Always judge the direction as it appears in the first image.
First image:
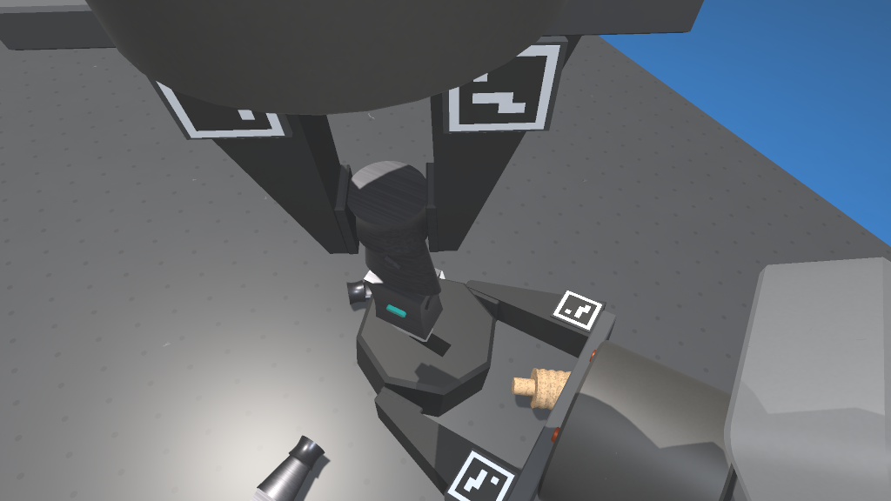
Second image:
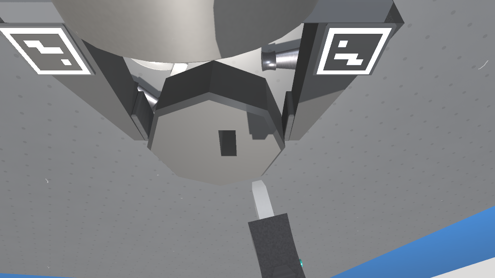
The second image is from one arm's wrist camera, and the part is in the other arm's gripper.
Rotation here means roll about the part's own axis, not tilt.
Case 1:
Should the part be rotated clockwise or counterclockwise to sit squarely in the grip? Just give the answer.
Counterclockwise
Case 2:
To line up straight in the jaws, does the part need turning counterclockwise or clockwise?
Counterclockwise
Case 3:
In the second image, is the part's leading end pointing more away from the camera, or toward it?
Away
